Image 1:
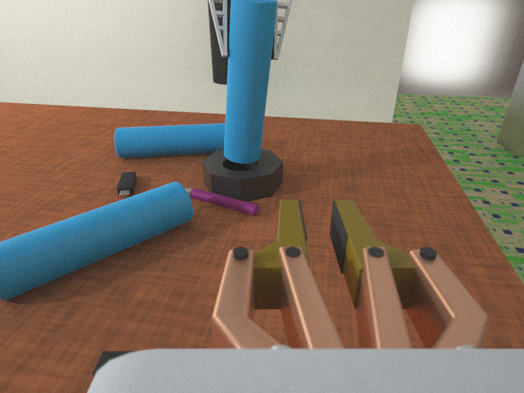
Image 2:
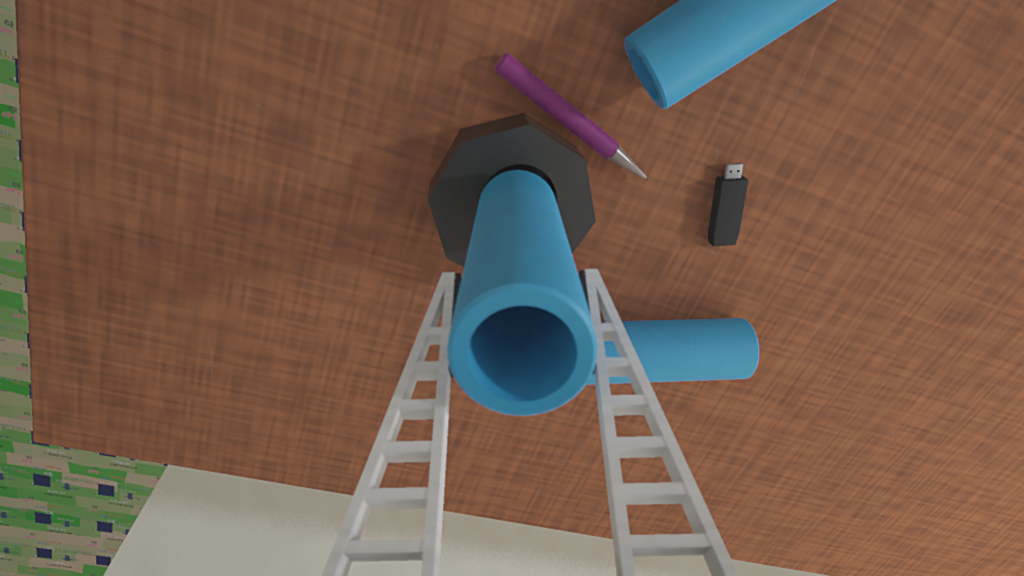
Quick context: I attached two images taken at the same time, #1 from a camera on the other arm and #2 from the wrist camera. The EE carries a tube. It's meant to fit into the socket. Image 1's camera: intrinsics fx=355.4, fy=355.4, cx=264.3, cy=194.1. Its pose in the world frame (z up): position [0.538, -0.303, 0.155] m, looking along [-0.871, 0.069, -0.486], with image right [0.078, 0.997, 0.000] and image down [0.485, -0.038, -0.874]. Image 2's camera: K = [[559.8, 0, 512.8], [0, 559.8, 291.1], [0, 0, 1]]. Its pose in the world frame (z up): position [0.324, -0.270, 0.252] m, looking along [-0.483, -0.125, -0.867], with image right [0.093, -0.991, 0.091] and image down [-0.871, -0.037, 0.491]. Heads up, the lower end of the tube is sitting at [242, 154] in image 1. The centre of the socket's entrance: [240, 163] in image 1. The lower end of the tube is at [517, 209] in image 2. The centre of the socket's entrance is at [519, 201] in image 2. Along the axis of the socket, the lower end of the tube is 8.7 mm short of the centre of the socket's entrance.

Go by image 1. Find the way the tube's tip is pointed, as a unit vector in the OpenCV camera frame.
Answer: [-0.11, 0.82, 0.57]

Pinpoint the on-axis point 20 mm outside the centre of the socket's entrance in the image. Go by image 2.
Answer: [524, 219]

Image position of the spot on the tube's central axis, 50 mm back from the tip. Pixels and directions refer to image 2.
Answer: [518, 246]

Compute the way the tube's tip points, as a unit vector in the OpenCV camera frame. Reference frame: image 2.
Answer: [0.00, -0.39, 0.92]

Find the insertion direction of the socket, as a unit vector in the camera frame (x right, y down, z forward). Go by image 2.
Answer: [-0.09, -0.49, 0.87]

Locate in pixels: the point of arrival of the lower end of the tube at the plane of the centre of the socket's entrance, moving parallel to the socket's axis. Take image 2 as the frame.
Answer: [515, 201]

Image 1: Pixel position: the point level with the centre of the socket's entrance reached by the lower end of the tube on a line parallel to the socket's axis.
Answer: [242, 163]

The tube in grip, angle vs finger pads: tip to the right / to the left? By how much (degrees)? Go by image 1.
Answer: 0°

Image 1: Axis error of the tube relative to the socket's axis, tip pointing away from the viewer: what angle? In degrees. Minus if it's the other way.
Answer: 6

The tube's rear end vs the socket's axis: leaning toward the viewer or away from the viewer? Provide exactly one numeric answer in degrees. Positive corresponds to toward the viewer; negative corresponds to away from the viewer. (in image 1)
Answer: 6

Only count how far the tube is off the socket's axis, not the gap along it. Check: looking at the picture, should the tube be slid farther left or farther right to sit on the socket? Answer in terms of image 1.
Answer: Farther left

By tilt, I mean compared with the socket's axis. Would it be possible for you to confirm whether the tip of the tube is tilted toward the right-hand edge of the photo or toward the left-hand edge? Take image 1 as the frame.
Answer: It is tilted toward the left-hand edge.

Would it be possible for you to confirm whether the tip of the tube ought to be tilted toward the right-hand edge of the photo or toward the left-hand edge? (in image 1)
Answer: It ought to be tilted toward the right-hand edge.

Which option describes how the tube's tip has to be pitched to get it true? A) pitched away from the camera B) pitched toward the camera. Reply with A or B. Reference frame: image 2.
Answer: B

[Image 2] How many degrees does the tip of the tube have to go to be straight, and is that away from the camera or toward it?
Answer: 8°, toward the camera

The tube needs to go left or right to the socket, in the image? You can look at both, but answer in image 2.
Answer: Right

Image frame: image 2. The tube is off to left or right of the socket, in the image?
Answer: Left
